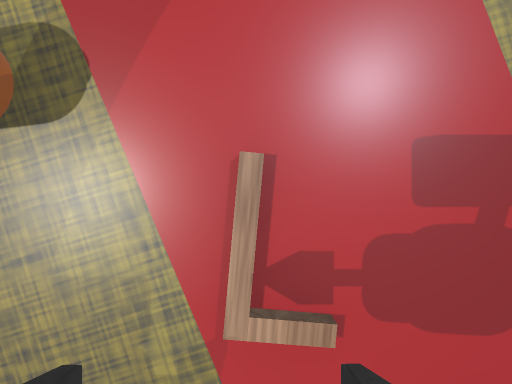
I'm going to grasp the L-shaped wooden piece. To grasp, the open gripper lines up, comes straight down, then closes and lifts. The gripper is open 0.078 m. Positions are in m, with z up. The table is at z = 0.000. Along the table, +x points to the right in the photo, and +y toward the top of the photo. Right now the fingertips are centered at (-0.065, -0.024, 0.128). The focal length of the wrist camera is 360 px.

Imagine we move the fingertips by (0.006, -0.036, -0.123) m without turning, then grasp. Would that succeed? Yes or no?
No

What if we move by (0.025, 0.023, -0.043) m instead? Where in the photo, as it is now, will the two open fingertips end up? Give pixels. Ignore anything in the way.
(188, 271) and (373, 271)
